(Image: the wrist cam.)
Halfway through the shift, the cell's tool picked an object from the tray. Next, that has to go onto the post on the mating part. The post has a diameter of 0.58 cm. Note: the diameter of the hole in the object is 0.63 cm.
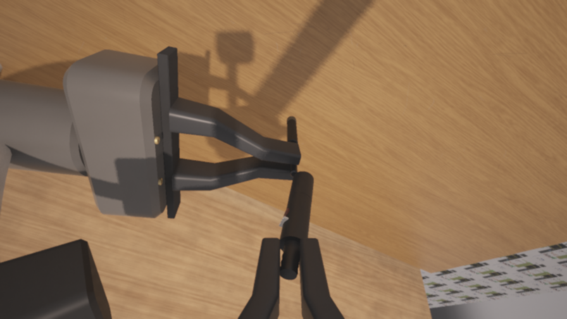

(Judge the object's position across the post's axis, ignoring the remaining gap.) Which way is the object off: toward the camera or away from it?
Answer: Away from the camera, 4 mm.
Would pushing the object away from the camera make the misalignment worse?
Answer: Yes
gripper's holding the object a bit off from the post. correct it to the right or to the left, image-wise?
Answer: to the left
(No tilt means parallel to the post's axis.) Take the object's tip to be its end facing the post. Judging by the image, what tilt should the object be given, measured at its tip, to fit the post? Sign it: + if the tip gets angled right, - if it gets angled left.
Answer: -8.7°
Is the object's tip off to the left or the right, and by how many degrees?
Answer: The right, 8.7°
